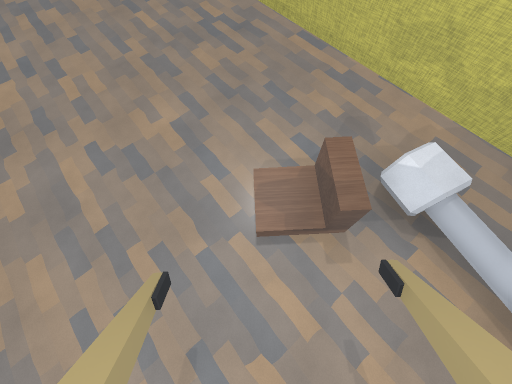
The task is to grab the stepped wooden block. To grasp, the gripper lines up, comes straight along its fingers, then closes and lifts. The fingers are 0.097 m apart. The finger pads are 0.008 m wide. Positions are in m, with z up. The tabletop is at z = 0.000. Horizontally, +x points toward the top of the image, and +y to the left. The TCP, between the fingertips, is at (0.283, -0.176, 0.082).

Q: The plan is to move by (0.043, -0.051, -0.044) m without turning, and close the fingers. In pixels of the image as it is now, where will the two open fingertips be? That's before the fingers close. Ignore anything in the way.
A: (273, 218) and (410, 211)

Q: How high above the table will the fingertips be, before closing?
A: 0.038 m

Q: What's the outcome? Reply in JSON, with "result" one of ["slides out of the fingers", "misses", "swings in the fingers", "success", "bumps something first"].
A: {"result": "success"}
